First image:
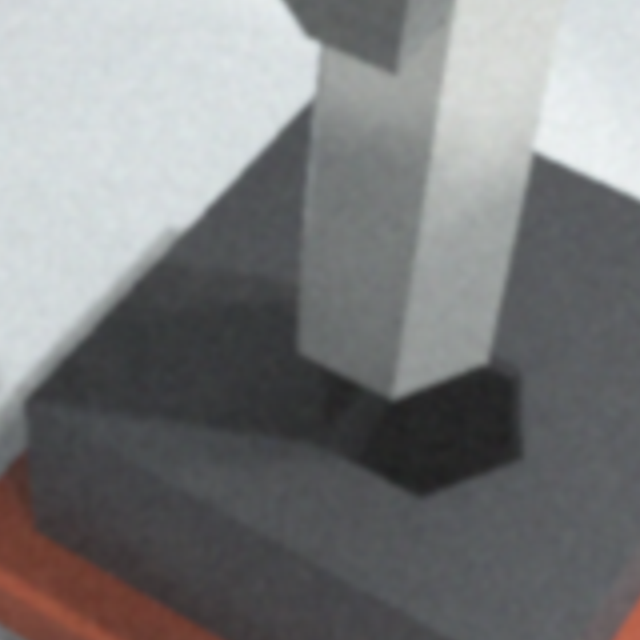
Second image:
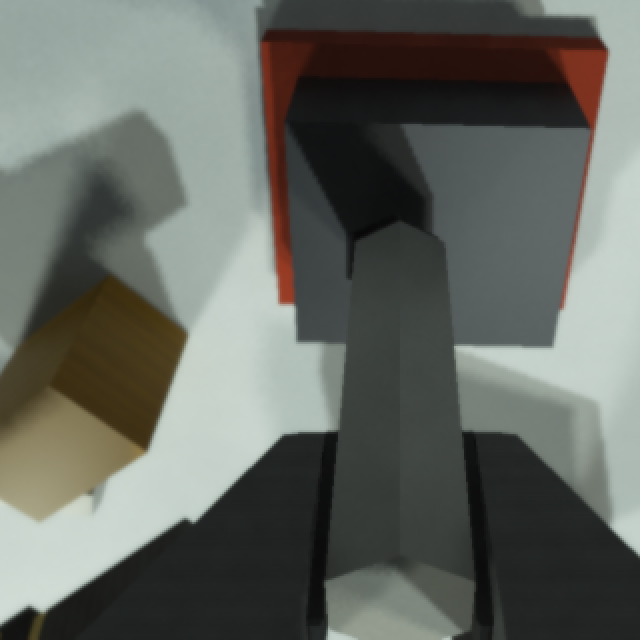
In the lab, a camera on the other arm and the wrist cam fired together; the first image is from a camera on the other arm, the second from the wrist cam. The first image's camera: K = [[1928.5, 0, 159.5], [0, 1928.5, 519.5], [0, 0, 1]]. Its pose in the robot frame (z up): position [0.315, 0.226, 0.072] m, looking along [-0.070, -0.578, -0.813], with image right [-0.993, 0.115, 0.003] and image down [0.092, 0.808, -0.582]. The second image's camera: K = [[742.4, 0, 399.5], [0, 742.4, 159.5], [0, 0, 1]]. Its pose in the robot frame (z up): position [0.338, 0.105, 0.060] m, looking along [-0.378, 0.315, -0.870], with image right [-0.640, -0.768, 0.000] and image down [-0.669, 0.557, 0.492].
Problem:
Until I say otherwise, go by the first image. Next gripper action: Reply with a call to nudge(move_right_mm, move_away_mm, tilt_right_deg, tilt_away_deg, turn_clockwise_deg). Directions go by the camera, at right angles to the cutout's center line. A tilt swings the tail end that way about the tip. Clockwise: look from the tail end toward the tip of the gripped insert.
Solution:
nudge(2.8, -2.4, 0, 0, 1)
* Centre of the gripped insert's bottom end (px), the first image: [391, 315]
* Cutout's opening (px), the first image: [420, 406]
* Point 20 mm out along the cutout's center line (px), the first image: [459, 189]
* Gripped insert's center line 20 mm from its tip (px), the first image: [427, 78]
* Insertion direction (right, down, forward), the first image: [0.00, 0.58, 0.81]
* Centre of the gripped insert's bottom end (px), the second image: [400, 262]
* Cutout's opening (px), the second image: [391, 257]
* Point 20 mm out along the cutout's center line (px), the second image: [390, 356]
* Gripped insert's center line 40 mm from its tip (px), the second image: [400, 535]
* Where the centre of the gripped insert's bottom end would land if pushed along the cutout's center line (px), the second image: [400, 238]
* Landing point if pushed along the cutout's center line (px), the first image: [382, 373]
